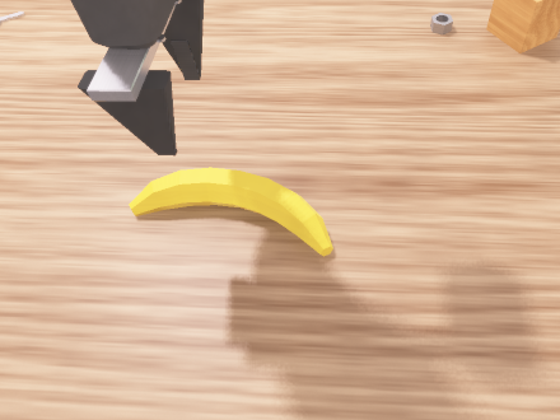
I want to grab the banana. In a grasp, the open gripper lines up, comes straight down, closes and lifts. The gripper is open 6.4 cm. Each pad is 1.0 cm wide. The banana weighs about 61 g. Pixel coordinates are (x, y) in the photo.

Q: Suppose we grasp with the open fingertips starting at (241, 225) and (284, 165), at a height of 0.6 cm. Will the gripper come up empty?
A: No
